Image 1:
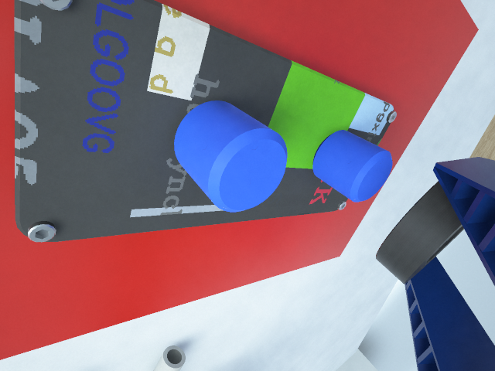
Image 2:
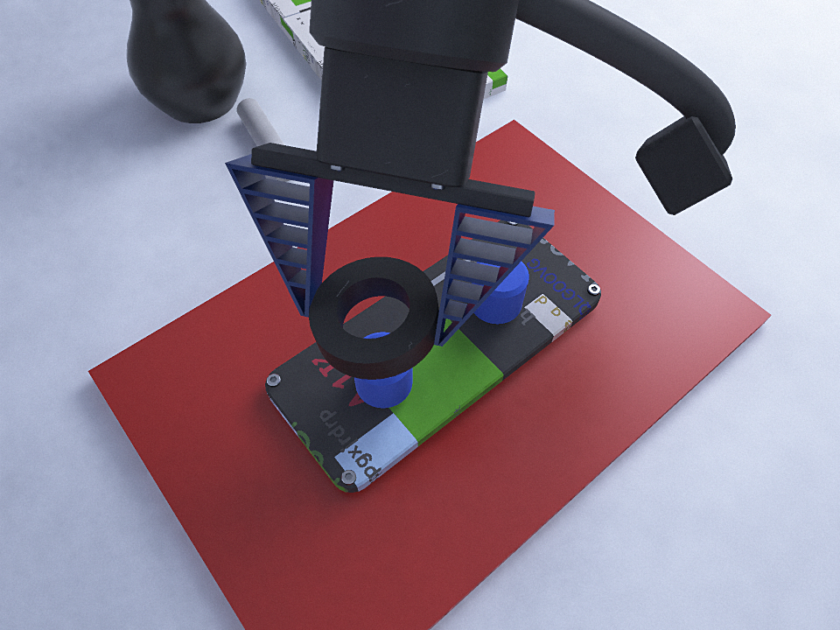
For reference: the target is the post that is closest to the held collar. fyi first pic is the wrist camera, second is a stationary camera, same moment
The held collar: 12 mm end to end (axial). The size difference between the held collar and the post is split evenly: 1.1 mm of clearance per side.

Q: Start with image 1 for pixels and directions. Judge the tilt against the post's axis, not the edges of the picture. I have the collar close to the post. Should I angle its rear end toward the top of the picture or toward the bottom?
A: Top
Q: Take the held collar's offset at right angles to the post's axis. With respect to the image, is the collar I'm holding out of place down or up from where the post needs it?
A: down
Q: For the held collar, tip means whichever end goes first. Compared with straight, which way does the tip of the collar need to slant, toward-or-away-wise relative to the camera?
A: Away from the camera
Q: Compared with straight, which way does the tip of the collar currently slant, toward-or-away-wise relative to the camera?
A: Toward the camera
